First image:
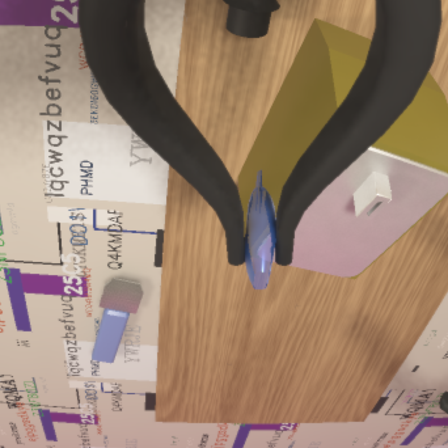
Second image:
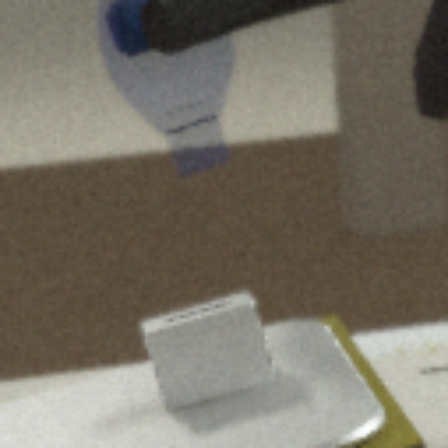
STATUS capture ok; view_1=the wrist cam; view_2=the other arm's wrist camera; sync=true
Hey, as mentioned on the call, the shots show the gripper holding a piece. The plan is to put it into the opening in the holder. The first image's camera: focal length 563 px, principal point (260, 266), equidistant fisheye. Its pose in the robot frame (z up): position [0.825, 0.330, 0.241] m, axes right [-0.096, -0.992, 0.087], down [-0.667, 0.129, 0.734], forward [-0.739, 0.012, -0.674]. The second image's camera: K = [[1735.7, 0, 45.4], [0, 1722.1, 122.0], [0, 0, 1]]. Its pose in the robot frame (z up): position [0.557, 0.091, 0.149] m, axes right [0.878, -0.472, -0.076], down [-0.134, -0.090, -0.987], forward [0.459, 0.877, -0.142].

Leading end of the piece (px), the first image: (258, 178)
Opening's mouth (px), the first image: (373, 208)
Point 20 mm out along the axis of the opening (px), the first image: (380, 253)
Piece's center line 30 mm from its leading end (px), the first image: (260, 256)
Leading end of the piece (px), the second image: (203, 168)
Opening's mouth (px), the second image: (196, 312)
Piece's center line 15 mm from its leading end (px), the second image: (179, 82)
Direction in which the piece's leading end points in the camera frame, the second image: [0.27, 0.95, 0.15]
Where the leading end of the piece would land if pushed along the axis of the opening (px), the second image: (219, 220)
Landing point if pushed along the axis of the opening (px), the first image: (258, 157)

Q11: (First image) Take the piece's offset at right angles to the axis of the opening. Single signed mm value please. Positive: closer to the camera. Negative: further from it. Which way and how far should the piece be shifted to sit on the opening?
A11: -34

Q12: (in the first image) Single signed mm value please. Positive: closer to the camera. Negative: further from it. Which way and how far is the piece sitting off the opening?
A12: 34

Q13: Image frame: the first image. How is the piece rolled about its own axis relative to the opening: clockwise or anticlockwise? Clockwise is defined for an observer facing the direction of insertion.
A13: Anticlockwise

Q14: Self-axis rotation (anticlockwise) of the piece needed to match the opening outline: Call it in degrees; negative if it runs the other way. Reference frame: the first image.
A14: -18

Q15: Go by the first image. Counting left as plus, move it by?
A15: -39 mm

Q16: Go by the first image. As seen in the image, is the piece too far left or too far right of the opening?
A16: Too far left

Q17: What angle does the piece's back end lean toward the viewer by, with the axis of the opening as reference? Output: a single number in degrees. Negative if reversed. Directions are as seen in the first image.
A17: 1
